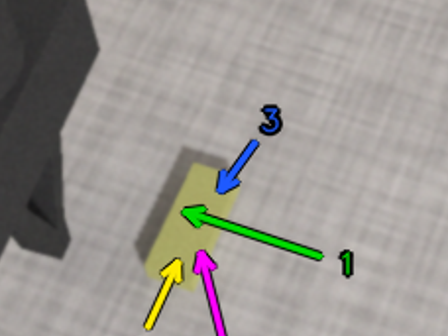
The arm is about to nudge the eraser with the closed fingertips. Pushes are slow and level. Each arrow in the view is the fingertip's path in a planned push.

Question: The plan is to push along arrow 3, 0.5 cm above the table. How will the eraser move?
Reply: It slides along with almost no turn.

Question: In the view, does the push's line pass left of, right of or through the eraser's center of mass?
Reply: Through it

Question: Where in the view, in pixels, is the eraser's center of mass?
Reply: (193, 226)

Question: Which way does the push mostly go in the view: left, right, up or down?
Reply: down
